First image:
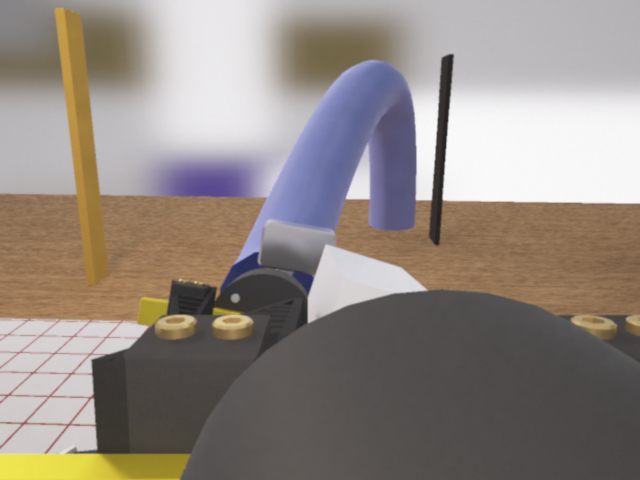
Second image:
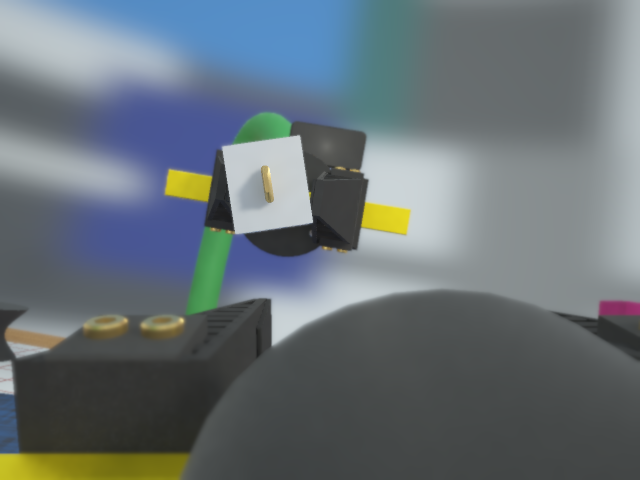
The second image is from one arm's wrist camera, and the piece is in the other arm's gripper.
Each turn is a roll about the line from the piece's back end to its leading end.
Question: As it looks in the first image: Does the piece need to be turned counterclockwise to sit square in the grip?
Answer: Yes
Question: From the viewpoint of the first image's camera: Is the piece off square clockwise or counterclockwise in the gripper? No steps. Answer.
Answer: Clockwise
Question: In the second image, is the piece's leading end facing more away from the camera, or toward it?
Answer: Toward
